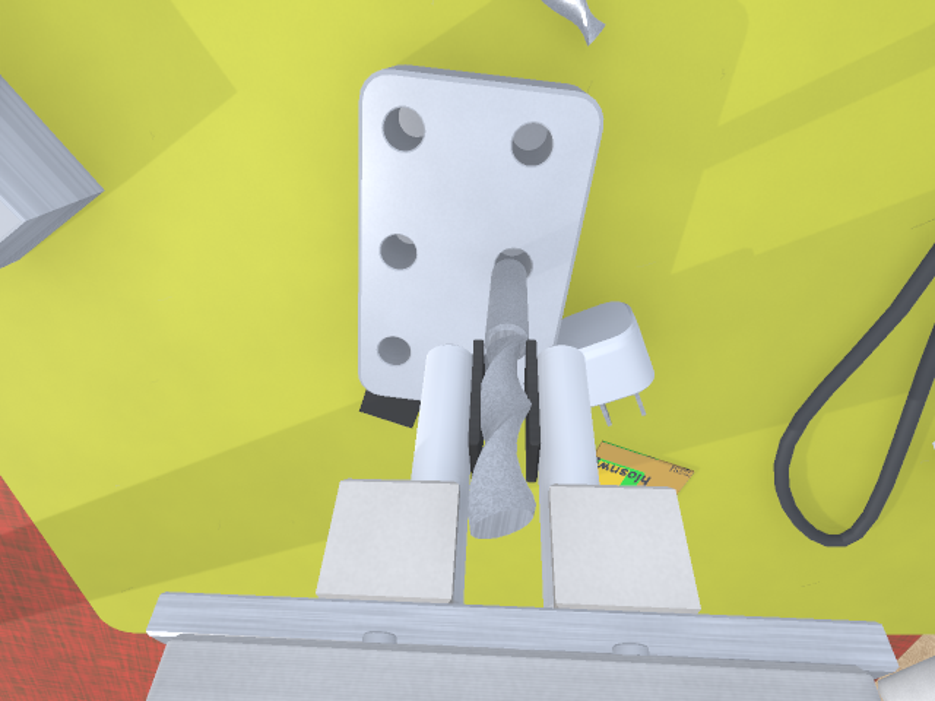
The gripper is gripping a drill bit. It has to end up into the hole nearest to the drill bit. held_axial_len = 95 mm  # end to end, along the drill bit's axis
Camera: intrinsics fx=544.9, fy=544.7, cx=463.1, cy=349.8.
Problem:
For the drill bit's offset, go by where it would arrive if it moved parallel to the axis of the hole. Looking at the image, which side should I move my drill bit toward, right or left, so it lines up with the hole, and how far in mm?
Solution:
Right, 1.3 mm
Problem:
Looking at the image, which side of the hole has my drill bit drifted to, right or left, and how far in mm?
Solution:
Left, 1.3 mm
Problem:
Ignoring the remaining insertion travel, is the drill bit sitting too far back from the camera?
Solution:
Yes.
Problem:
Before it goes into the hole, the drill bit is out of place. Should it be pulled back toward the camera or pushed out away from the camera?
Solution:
Pulled back
